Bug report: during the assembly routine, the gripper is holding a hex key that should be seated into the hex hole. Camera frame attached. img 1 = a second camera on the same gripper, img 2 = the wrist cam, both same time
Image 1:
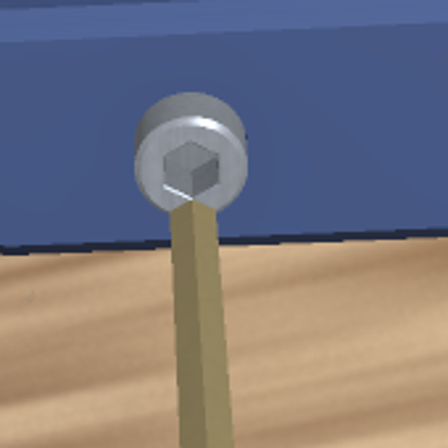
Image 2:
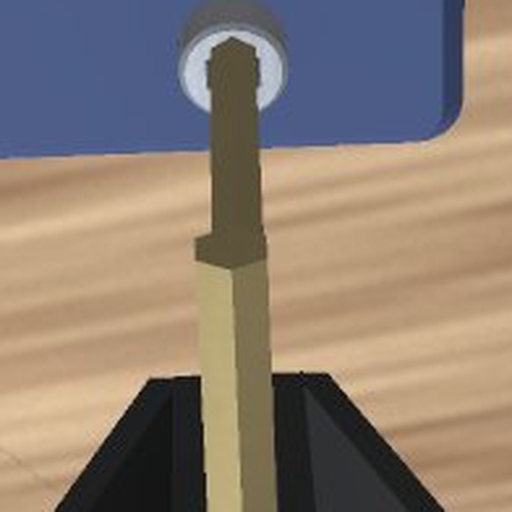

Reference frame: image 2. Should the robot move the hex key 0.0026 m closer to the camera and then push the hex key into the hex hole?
No. That move goes the wrong way. Tilt the hex key's tail end 2.2 degrees farther from the camera, pivoting on its tip. Move the hex key 0.0026 m farther from the camera. Then slide it straight in.
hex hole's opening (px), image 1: (191, 170)
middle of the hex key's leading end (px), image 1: (193, 220)
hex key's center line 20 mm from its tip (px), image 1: (203, 388)
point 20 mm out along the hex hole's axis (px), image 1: (196, 320)
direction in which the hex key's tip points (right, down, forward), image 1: [0.00, -0.49, 0.87]
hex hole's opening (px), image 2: (233, 73)
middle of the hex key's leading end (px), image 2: (233, 57)
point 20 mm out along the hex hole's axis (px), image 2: (241, 233)
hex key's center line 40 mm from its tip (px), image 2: (241, 405)
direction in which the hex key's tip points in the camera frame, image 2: [0.03, -0.42, 0.91]
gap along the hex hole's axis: 0.0023 m
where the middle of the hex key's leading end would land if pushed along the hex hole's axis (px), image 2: (232, 41)
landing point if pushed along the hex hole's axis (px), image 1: (192, 204)
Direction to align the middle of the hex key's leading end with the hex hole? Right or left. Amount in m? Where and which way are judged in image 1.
0.0000 m
